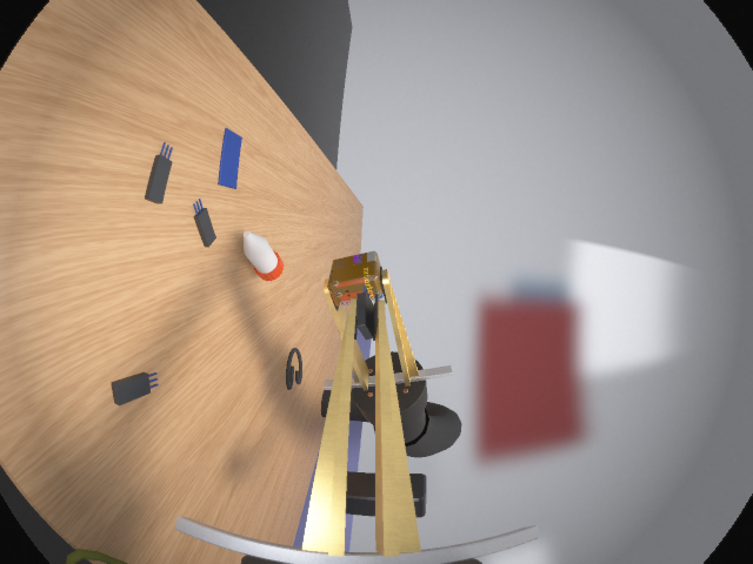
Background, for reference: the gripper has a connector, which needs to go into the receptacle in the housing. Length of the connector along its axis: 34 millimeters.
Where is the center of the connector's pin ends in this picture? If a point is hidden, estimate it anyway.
(366, 289)

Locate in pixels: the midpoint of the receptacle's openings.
(348, 295)

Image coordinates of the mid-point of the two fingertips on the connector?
(366, 304)

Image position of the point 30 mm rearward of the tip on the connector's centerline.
(365, 326)

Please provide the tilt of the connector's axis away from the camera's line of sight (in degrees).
40°

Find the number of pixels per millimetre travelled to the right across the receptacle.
1.6

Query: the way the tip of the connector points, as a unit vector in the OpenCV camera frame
[-0.01, -0.61, 0.79]

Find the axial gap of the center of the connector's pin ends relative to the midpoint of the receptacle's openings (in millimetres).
1.8 mm

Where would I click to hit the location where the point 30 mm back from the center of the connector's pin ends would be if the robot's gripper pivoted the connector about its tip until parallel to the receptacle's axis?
(365, 326)

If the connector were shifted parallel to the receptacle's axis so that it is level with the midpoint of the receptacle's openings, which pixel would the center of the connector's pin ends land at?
(366, 287)

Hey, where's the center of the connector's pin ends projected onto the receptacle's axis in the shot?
(348, 297)

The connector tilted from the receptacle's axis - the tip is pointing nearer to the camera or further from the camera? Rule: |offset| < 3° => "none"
none

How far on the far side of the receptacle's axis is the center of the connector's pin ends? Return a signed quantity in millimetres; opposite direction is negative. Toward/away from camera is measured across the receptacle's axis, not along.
-7.6

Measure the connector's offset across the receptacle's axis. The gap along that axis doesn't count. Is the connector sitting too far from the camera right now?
No

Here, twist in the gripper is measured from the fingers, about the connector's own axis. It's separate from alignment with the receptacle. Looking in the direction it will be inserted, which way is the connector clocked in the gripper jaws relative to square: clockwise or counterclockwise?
Counterclockwise

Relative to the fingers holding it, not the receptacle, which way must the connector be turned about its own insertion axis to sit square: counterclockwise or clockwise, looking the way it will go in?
Clockwise

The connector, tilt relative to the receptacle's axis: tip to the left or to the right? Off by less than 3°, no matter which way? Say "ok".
ok

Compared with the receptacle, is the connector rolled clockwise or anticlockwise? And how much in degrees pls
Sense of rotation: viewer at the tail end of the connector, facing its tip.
Hard to tell from this view: somewhere between 5° anticlockwise and 34° anticlockwise. I'd look again from closer, or from another side.
